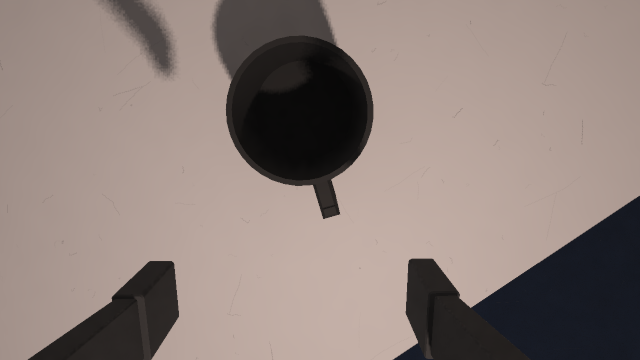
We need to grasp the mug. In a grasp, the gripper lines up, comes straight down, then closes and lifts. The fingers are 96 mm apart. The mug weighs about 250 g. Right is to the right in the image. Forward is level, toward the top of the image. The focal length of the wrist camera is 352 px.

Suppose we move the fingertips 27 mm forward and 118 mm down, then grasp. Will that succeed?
Yes
